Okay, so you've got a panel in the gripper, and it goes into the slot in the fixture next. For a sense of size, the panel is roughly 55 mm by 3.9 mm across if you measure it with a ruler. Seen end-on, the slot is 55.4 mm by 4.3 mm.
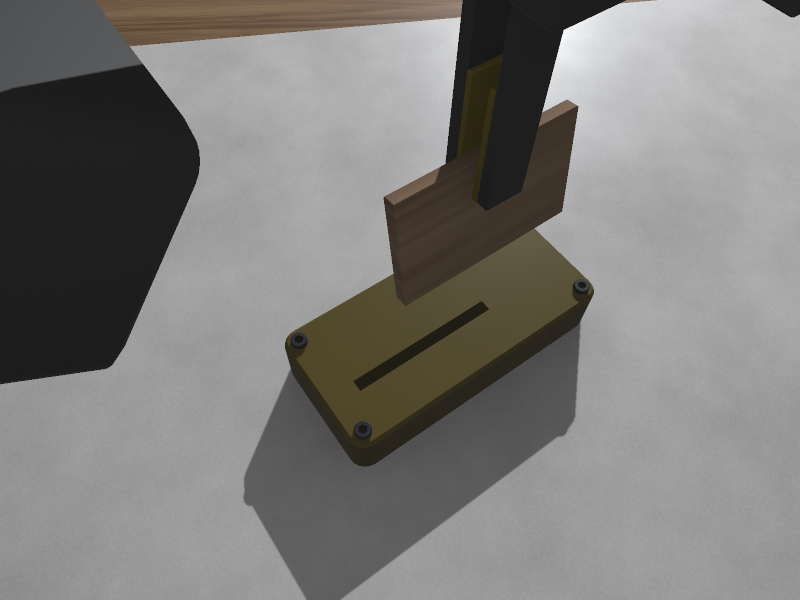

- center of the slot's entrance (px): (423, 343)
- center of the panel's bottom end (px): (482, 253)
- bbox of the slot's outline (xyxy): [353, 300, 489, 391]
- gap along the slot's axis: 54.3 mm
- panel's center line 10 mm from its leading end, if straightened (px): (487, 230)
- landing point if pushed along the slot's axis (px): (463, 347)

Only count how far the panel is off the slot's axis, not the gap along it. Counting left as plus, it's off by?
-13.6 mm

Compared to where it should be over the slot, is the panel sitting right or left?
right

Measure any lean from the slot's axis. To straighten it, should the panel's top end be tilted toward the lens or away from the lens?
Toward the lens, 6 degrees.

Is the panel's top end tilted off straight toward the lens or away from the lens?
Away from the lens, 6 degrees.

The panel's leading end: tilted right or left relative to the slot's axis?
right

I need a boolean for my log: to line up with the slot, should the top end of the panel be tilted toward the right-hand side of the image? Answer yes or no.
yes
